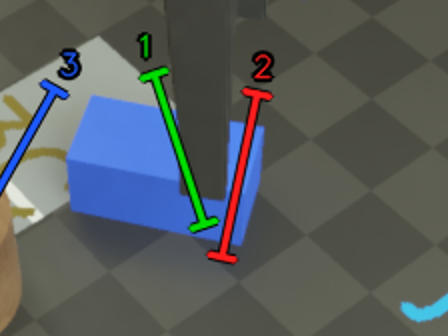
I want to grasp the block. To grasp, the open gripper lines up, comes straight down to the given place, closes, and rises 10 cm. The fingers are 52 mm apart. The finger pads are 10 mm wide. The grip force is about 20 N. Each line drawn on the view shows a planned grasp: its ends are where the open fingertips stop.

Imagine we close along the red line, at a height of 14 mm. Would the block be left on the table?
No
